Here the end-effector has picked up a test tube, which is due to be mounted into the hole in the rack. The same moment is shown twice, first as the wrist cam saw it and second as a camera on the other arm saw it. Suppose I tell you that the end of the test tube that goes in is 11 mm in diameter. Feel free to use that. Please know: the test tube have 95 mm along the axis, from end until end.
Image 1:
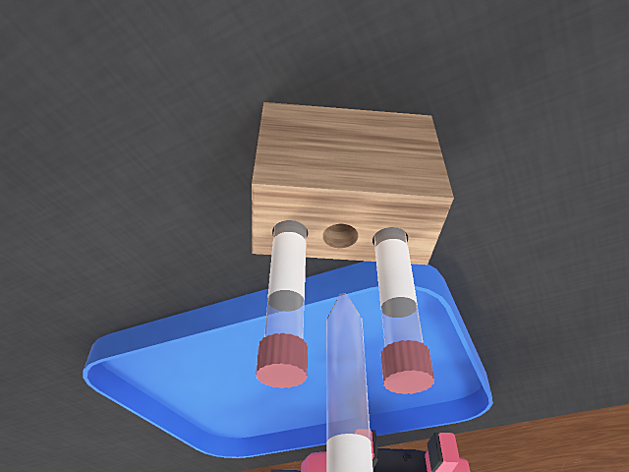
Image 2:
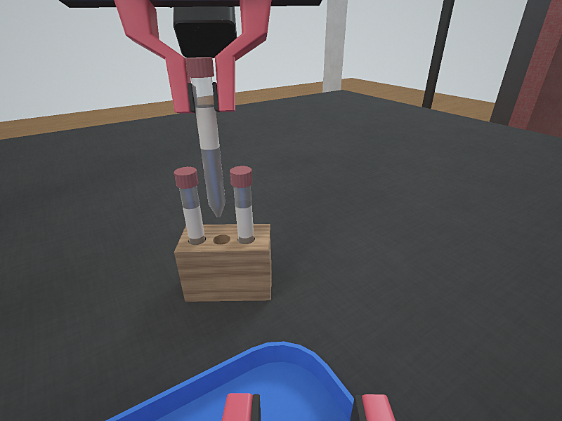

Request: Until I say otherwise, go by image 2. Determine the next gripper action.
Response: Tilt the test tube's back end 2.4 degrees towards the camera, pivoting on its tip. Shift the test tube 4.4 mm away from the camera. Then guide it straight in.
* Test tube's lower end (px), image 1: (343, 295)
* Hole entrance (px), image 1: (340, 236)
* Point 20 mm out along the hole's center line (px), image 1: (342, 282)
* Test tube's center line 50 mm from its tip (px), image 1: (349, 455)
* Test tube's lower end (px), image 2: (218, 216)
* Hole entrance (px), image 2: (221, 239)
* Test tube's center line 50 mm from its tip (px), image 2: (209, 142)
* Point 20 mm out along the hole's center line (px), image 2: (218, 215)
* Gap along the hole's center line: 21.9 mm
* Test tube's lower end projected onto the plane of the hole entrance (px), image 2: (222, 243)
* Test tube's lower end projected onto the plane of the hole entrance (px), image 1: (341, 244)
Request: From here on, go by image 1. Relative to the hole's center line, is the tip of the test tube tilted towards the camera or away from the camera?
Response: Away
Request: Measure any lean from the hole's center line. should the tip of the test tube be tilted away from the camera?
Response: no
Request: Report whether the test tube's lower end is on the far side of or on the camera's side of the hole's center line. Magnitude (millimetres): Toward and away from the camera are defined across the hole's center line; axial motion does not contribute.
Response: Far side, 4.4 mm
